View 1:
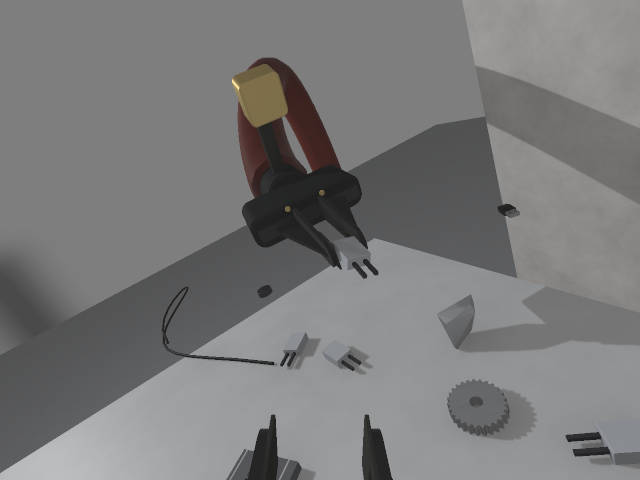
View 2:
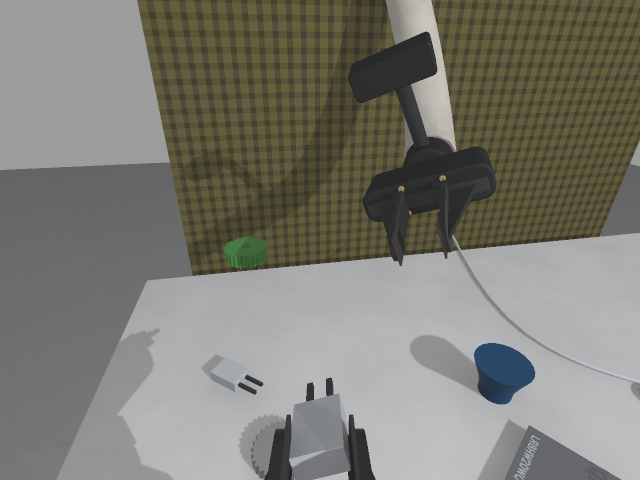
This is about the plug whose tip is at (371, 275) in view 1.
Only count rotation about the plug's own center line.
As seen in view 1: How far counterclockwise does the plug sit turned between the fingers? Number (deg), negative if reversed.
-16
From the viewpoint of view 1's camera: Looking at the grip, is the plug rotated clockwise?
Yes
